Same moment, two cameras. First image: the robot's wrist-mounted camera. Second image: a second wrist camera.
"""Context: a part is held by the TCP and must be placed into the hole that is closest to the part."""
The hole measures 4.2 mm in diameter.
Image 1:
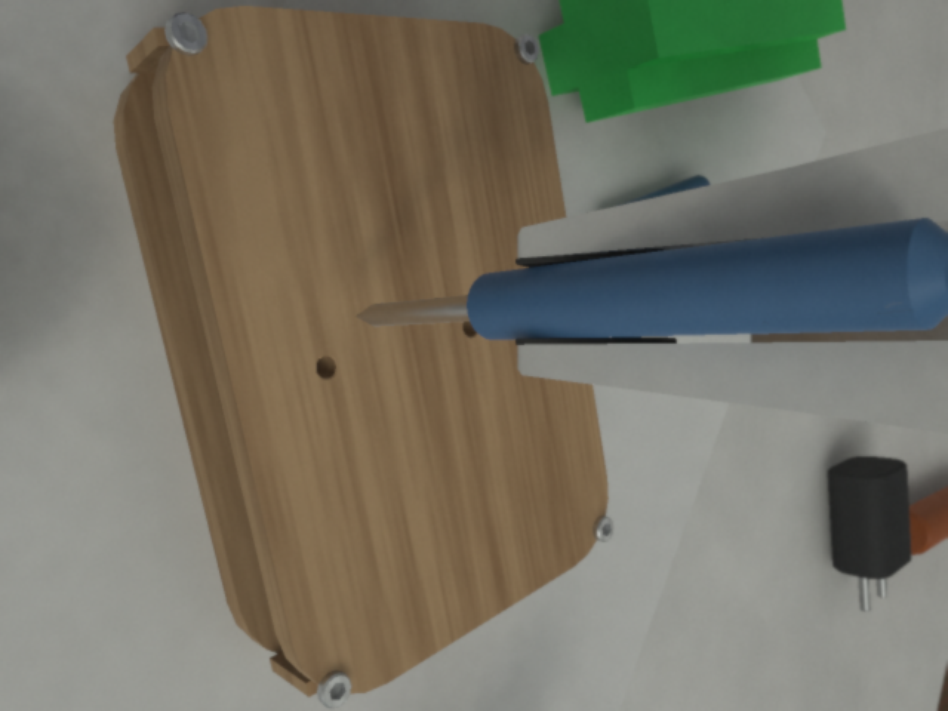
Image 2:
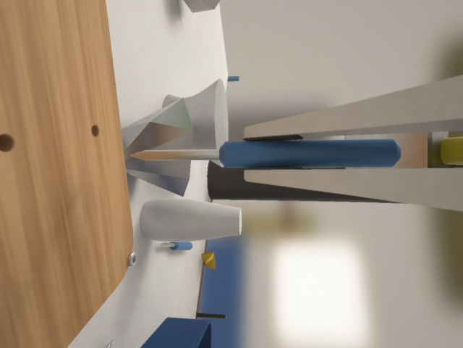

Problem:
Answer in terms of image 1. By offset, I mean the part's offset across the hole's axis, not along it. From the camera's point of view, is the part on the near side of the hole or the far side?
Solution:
The near side.

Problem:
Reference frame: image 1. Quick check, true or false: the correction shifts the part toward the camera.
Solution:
False

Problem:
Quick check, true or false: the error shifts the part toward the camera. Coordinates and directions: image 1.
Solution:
True

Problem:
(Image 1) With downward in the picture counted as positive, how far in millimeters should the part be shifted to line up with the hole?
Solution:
+9.0 mm

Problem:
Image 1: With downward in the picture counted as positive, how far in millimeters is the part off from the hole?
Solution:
-9.0 mm
